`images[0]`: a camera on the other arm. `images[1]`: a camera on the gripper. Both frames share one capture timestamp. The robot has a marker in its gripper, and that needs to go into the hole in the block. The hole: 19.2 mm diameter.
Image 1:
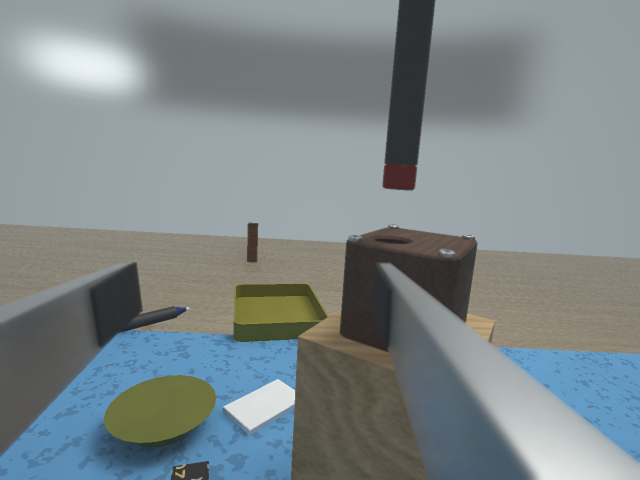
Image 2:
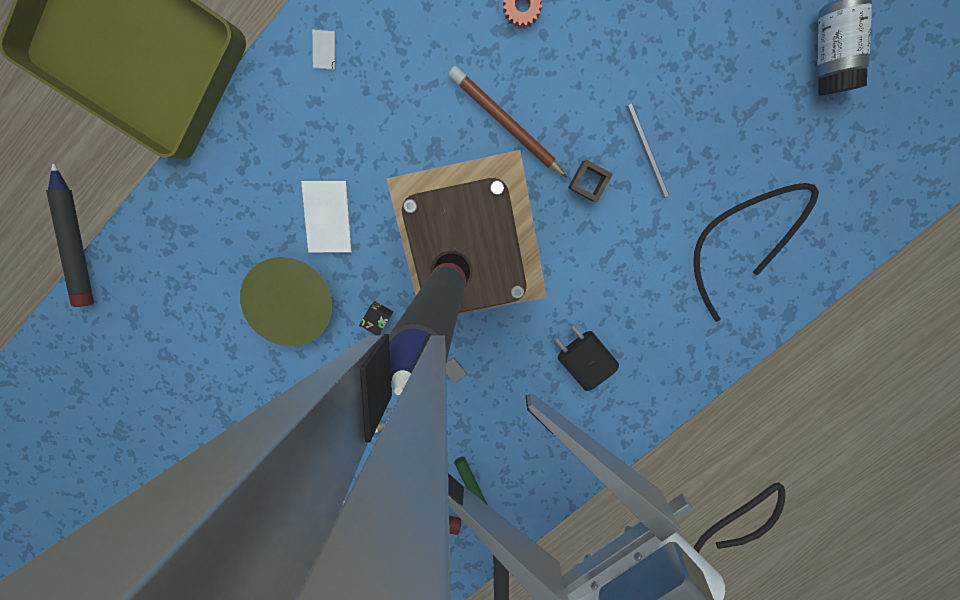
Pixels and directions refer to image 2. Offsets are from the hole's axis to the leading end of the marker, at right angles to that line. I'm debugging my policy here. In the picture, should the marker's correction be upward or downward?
Downward
